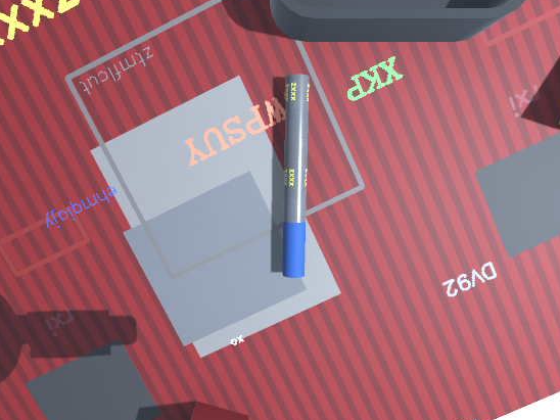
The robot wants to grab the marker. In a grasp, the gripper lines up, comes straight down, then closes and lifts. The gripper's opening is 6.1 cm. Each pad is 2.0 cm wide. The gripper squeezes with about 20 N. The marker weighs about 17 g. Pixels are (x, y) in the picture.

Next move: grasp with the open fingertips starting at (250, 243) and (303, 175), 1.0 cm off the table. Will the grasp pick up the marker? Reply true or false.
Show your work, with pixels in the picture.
Way in: a finger hits the marker at (296, 167).
Answer: false
